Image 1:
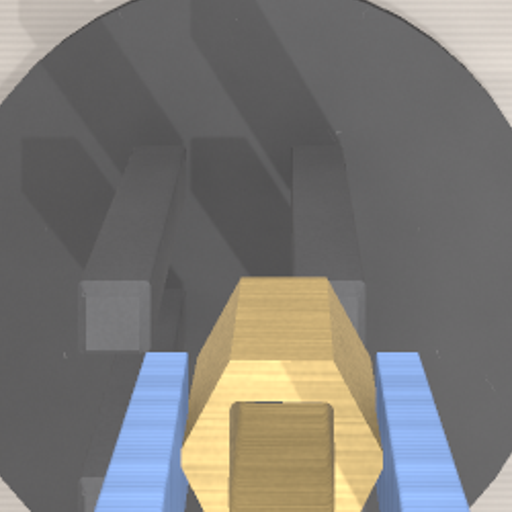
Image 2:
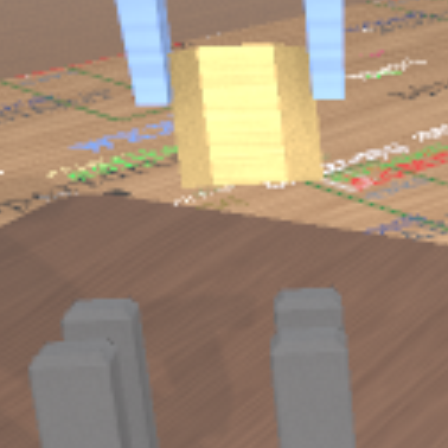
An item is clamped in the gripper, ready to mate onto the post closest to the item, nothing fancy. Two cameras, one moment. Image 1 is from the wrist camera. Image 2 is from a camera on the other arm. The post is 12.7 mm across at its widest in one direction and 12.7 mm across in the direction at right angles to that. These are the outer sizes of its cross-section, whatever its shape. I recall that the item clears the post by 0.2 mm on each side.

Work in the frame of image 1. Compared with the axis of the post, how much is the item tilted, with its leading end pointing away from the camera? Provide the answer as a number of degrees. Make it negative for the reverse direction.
7
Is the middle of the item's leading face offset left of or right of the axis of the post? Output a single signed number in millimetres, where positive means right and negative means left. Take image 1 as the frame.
-7.7
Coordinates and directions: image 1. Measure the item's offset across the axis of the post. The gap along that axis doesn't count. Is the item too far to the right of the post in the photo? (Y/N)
N
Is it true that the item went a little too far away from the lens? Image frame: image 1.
No
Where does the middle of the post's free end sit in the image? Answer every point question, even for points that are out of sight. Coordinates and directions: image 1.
(330, 323)
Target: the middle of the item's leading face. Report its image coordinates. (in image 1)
(284, 356)
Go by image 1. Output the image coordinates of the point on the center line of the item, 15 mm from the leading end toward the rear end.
(282, 417)
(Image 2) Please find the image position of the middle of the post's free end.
(307, 293)
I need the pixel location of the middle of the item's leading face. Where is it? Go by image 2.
(253, 184)
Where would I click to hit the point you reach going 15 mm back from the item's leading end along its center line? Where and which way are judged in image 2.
(243, 100)
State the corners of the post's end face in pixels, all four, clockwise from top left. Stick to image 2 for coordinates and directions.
(279, 289), (334, 286), (335, 297), (278, 300)
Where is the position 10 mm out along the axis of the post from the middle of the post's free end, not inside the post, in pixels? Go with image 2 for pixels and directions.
(302, 239)
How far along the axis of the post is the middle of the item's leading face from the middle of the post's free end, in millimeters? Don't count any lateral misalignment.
19.4 mm
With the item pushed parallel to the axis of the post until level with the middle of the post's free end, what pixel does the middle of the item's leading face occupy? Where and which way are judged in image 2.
(264, 288)
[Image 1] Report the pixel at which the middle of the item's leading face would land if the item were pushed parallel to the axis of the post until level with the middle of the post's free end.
(283, 281)
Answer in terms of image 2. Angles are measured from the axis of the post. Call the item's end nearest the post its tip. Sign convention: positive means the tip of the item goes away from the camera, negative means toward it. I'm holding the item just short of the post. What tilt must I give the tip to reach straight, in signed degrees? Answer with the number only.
7
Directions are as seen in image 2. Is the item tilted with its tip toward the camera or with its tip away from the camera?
It's tilted 7° with its tip toward the camera.
